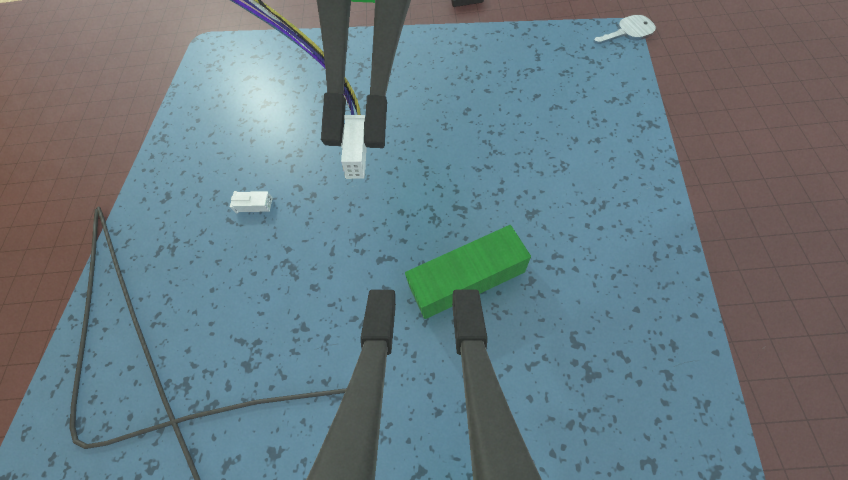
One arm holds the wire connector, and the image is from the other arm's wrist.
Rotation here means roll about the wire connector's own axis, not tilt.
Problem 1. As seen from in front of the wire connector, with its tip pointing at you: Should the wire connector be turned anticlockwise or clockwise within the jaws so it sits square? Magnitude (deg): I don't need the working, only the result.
0°
